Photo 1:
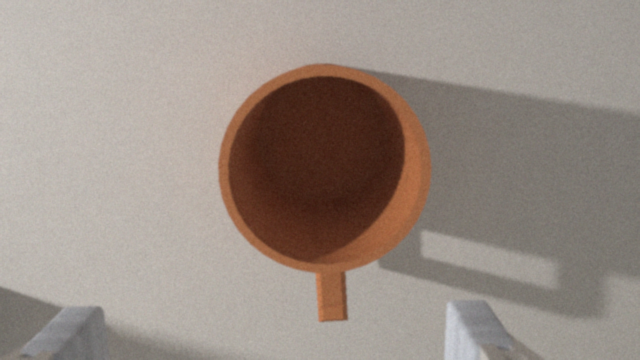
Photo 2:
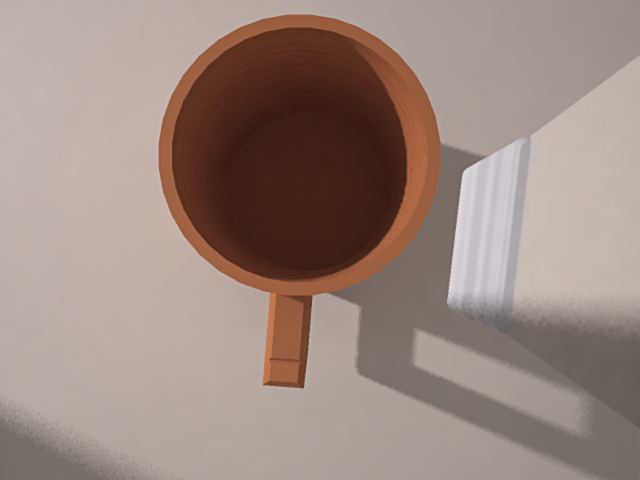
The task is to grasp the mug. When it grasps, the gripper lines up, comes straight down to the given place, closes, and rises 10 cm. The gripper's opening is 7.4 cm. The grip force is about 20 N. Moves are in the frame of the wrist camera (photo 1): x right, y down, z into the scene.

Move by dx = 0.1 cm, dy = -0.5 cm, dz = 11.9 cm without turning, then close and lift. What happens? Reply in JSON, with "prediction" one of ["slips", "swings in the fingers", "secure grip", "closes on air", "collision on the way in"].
{"prediction": "secure grip"}

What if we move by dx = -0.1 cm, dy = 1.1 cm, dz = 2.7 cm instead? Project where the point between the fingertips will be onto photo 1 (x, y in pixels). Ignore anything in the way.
(282, 349)

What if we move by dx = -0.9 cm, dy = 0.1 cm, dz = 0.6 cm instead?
(241, 337)

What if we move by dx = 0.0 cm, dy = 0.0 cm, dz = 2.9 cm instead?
(286, 305)

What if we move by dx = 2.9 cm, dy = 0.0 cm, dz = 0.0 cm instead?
(409, 340)
